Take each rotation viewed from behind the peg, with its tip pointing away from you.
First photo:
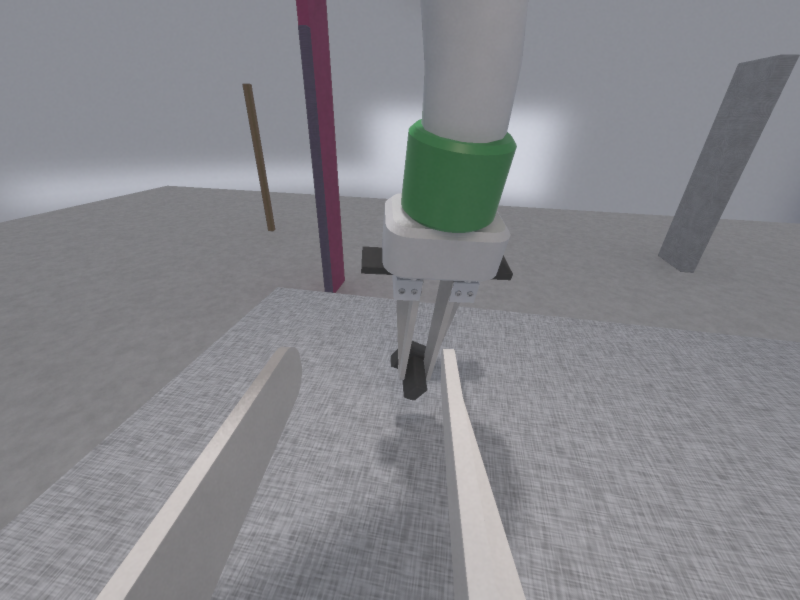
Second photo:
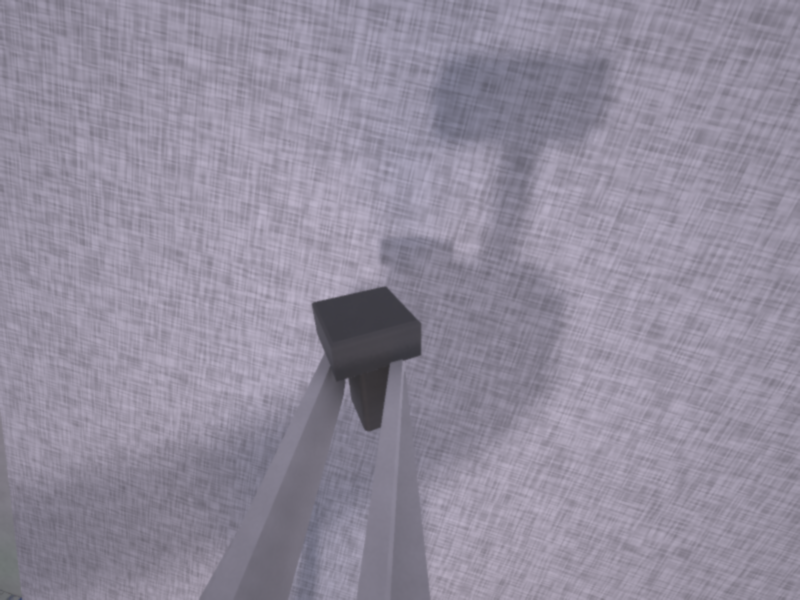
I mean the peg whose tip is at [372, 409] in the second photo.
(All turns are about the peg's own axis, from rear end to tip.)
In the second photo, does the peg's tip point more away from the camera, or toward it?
Away
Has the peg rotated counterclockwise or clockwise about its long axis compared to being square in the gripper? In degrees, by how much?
Counterclockwise, 27 degrees
